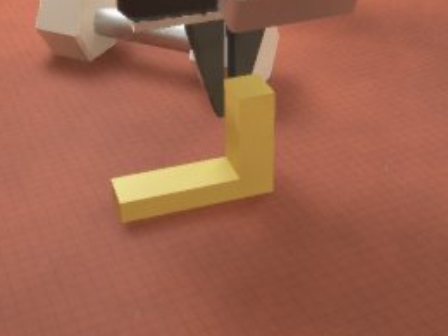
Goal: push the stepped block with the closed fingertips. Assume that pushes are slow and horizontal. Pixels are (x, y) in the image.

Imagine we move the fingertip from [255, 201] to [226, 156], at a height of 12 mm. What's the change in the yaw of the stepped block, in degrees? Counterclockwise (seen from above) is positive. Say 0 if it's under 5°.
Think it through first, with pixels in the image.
In the image, it goes mostly up.
The center of mass is at [218, 158]. Projected to the push's height, it's at [218, 173].
The push's line passes right of the center of mass.
Pushing up, right of the center of mass, turns it counterclockwise.
Answer: 38
